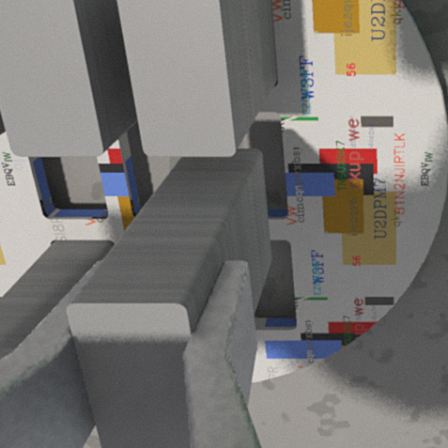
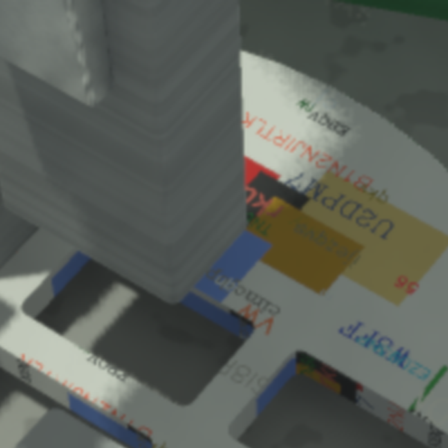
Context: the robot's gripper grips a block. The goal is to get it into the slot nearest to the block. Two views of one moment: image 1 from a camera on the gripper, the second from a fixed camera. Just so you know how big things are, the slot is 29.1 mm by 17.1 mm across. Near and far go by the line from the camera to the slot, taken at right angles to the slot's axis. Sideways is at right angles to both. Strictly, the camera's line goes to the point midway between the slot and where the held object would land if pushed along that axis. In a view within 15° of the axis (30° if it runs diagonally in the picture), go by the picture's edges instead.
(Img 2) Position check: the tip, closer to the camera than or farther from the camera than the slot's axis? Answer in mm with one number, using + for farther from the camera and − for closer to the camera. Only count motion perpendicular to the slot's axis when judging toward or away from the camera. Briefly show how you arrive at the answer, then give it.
Img 2: tip at (124, 213), slot at (137, 317)
Img 1: tip at (230, 208), slot at (250, 167)
Let g be the gap along the axis, d the offset away from img 2's camera, and s the offset to the right in img 2
s ≈ -0.1 mm
In img 2 it looks 13.3 mm out along the axis: 0.59 g + 0.8 d = 13.3
In img 1 it looks 9.9 mm out along the axis: 0.45 g - 0.85 d + 0.28 s = 9.9
Solving: g = 22.3 mm, d = 0.1 mm
So: 0.1
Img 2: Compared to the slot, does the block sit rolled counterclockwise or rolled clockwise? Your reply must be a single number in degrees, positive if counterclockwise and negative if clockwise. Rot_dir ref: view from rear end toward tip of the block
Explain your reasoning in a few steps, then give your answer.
Across its tip, its midline runs from (38, 163) to (213, 264)
Matched to the slot, that would run from (38, 163) to (213, 264)
So it's rolled about 0°
So: 0
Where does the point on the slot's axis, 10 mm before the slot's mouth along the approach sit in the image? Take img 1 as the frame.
(242, 184)
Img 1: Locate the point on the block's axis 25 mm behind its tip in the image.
(198, 271)
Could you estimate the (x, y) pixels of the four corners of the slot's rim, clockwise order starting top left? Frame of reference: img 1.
(209, 112), (280, 112), (288, 219), (222, 219)
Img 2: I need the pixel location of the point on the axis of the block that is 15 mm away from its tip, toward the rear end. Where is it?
(116, 135)
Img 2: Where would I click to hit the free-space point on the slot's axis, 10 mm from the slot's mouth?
(132, 272)
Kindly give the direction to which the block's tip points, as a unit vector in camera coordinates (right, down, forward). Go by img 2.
[0.00, 0.48, 0.88]
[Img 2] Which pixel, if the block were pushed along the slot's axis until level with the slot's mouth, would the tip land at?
(137, 317)
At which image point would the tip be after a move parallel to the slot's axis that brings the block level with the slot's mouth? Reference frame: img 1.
(250, 167)
